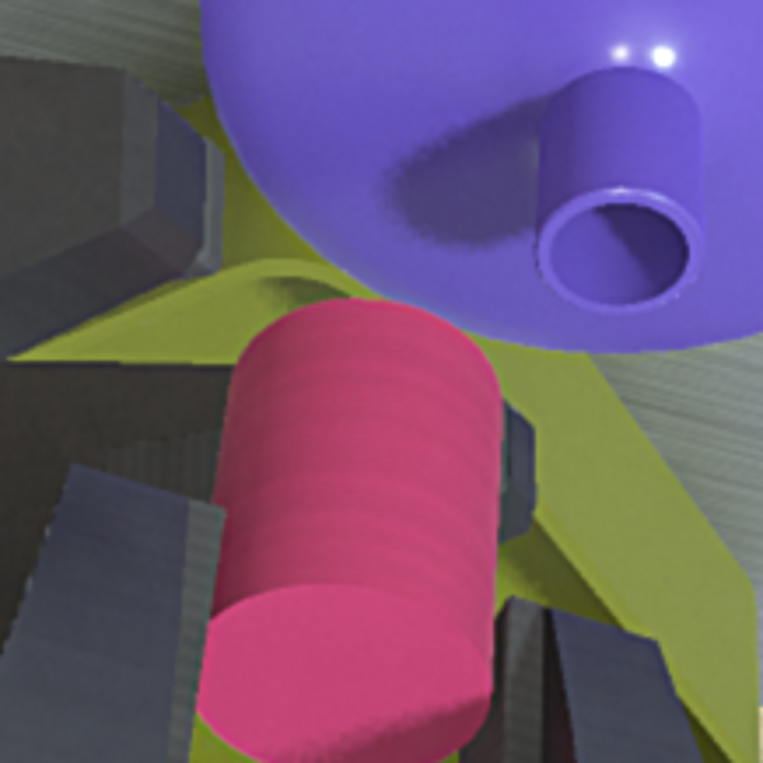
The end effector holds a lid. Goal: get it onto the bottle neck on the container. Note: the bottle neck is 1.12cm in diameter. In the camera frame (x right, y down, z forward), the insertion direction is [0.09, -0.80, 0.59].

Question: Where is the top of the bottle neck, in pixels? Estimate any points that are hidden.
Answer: [619, 255]

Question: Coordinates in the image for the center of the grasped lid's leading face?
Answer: [365, 400]

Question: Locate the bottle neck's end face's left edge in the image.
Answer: [534, 251]

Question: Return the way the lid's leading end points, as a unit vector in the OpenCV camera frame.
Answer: [0.08, -0.76, 0.64]

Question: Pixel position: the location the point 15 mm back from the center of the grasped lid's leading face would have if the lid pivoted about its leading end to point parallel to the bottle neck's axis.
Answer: [346, 590]

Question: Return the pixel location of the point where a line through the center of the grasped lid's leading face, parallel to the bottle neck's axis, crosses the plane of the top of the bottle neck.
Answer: [384, 217]

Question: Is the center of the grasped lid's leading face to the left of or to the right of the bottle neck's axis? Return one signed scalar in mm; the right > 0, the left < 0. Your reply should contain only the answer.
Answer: -16

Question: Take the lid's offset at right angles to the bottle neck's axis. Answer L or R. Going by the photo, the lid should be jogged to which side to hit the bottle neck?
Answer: R

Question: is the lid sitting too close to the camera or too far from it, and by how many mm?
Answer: too close to the camera, 2 mm

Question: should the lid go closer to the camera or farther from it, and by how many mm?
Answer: farther from the camera, 2 mm

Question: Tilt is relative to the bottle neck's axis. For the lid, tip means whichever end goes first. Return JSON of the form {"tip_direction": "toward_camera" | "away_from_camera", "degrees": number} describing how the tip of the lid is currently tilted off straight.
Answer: {"tip_direction": "away_from_camera", "degrees": 3.8}
